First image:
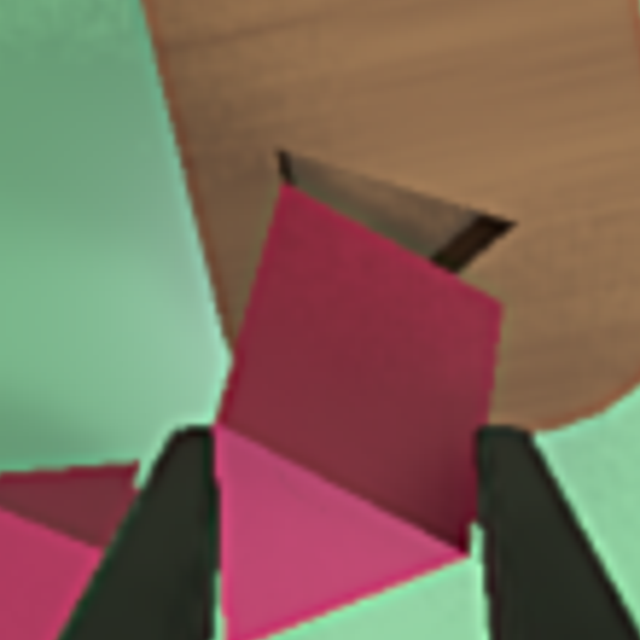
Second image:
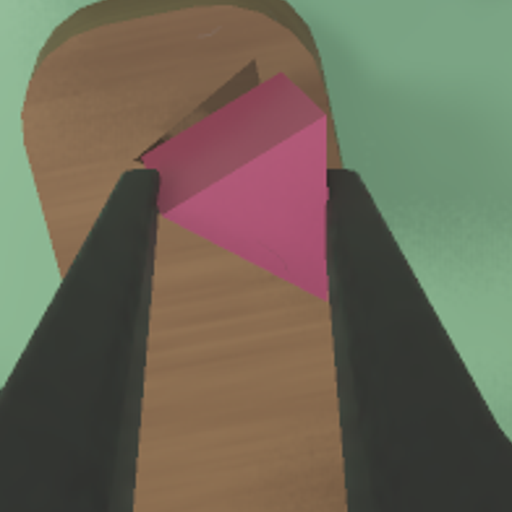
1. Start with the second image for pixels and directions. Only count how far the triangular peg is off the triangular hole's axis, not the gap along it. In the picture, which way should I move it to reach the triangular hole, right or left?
left
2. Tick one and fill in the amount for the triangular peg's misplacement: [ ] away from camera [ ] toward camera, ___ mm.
Toward camera, 1.2 mm
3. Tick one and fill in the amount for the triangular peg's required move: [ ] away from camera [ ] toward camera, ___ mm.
Away from camera, 1.2 mm
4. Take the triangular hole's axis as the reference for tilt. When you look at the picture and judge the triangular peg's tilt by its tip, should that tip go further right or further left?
The tip should go further right.
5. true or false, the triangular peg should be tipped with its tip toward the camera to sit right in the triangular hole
true
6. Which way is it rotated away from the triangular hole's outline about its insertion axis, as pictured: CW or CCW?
CW
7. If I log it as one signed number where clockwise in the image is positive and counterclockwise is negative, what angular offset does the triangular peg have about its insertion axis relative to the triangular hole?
12°
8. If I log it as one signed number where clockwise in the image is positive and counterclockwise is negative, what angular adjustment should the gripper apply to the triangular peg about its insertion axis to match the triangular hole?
-12°
